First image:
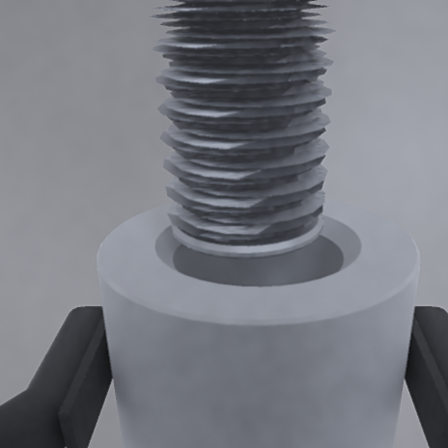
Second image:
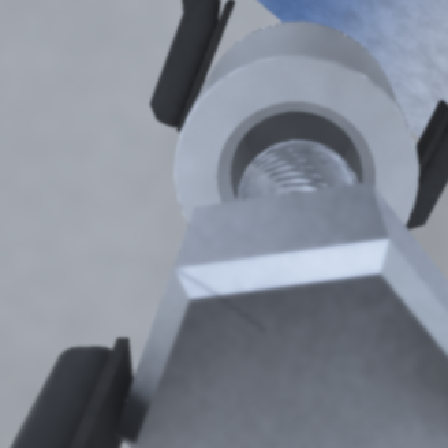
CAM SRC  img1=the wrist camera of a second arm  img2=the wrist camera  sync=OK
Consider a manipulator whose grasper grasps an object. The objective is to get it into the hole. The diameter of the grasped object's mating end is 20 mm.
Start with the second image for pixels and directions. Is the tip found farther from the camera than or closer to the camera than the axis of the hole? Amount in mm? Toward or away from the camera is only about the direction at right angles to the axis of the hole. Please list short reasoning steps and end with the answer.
The second image: tip at (299, 197), hole at (296, 181)
The first image: tip at (247, 227), hole at (258, 239)
Let g be the gap along the axis, d the offset away from the second image's camera, and s the offset to the right in the second image
s ≈ 0.5 mm
In the second image it looks 2.6 mm out along the axis: 0.33 g + 0.94 d - 0.01 s = 2.6
In the first image it looks 1.6 mm out along the axis: 0.92 g + 0.36 d - 0.15 s = 1.6
Solving: g = 0.9 mm, d = 2.5 mm
Final answer: Farther, 2.5 mm

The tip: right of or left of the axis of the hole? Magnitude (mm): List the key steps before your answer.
Tip at (299, 197), hole at (296, 181)
Gap along the axis ≈ 0.8 mm
Pushed straight in, it lands at (299, 195)
Its miss has a component of 3.2 px right
Scale that way ≈ 6.2 px/mm
Offset = 3.2 / 6.2 = 0.5 mm
Final answer: Right, 0.5 mm

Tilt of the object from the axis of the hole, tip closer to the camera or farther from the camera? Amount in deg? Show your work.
If it were straight, the object would be seen about 21° from end-on
It's seen about 19° from end-on
Its tail end leans 21 - 19 = 2° closer to the camera, so its tip points farther from the camera
Final answer: Farther, 2 degrees
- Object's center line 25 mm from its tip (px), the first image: (243, 11)
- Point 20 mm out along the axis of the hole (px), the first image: (258, 70)
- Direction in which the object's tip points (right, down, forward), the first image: [0.01, 0.89, 0.46]
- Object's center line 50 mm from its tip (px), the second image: (305, 357)
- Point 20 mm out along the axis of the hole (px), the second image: (294, 230)
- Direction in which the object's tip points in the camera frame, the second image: [-0.03, -0.44, 0.90]
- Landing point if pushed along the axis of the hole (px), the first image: (247, 233)

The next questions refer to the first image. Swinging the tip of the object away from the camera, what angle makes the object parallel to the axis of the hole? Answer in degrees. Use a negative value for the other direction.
-2

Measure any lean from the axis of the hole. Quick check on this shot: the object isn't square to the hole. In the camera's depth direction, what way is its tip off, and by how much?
Away from the camera, 2°
